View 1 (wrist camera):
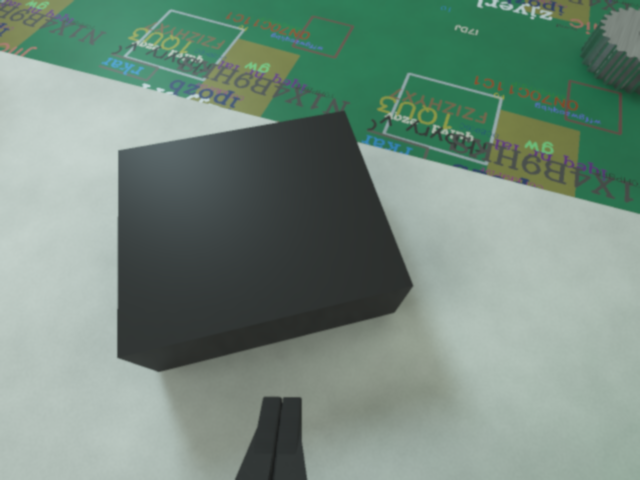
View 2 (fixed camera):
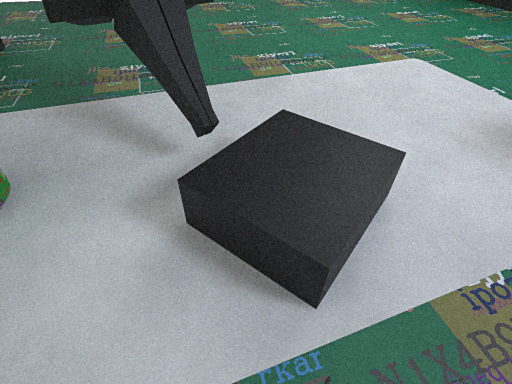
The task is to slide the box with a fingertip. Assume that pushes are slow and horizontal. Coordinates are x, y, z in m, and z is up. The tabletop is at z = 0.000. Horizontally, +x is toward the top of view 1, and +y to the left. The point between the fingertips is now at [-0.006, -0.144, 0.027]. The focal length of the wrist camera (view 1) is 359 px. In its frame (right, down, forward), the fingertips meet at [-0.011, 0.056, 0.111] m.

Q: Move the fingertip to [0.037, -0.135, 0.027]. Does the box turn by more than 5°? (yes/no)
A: no

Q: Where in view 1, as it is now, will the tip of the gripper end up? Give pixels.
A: [262, 286]

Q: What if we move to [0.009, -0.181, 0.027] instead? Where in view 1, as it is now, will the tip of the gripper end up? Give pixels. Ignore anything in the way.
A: [396, 368]

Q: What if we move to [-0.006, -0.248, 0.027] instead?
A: [614, 420]
